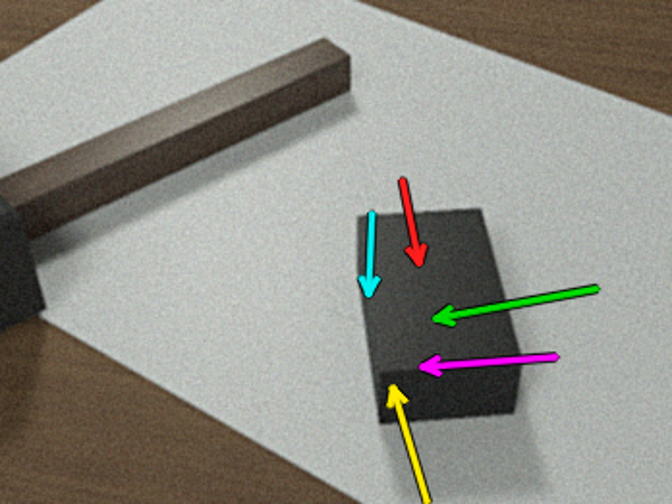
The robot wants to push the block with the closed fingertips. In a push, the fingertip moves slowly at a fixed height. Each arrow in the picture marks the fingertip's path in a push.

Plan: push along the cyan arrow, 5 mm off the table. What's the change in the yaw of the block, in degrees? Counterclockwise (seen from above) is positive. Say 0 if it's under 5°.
21
